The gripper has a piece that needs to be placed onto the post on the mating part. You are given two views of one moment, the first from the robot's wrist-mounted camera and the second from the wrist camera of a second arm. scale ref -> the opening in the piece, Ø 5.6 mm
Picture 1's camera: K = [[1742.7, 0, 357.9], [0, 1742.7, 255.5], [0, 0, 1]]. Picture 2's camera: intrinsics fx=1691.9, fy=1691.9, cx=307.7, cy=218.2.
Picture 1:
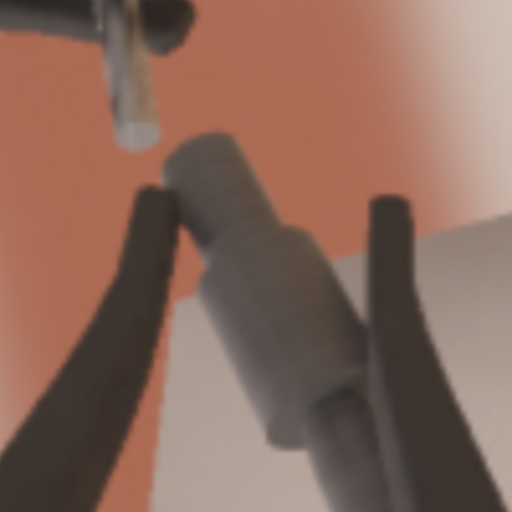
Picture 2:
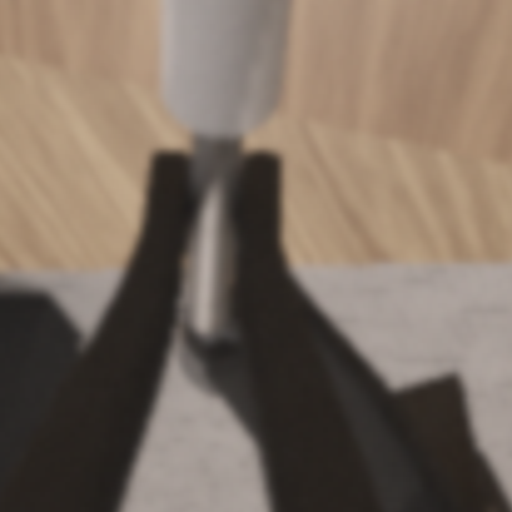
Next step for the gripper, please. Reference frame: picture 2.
Swing the piece's tail end 3 degrees to the right and 14 degrees toward the viewer, pivoting on its leading end. Shift the piece 4.2 mm to the left and 6.8 mm toward the viewer. Then push it straight on.
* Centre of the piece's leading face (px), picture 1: [199, 160]
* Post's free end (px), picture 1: [138, 136]
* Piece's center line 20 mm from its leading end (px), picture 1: [271, 296]
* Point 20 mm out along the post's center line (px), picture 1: [160, 275]
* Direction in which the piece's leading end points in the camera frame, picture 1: [-0.43, -0.75, 0.50]
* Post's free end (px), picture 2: [207, 312]
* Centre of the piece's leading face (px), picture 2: [242, 297]
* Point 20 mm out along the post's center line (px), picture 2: [203, 379]
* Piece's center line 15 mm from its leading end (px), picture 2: [234, 321]
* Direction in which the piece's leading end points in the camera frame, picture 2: [0.11, -0.26, -0.96]
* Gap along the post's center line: 8.7 mm
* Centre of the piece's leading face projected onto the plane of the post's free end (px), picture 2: [245, 266]
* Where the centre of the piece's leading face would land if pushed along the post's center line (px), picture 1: [188, 101]
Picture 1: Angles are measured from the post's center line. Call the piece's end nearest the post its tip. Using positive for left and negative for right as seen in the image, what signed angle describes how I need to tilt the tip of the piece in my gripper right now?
-14°
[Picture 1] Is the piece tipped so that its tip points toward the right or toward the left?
Its tip points toward the left.
